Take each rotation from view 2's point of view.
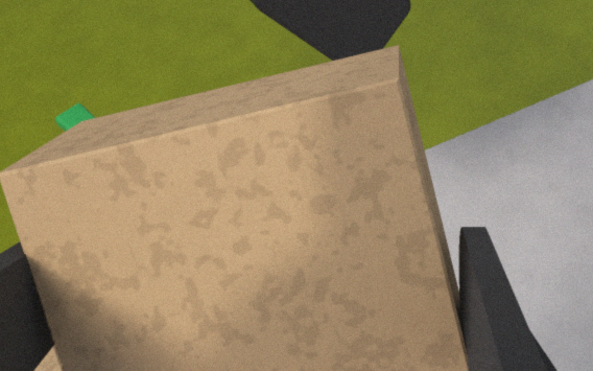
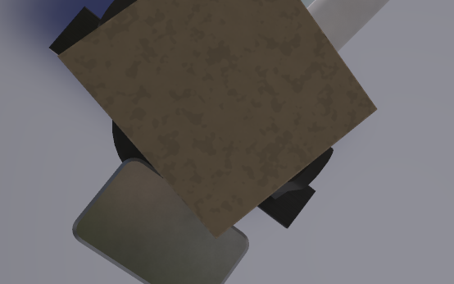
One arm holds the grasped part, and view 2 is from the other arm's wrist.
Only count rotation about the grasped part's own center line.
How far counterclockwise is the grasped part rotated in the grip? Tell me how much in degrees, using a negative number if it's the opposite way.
-13
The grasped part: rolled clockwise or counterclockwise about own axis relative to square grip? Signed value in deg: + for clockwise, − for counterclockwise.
13
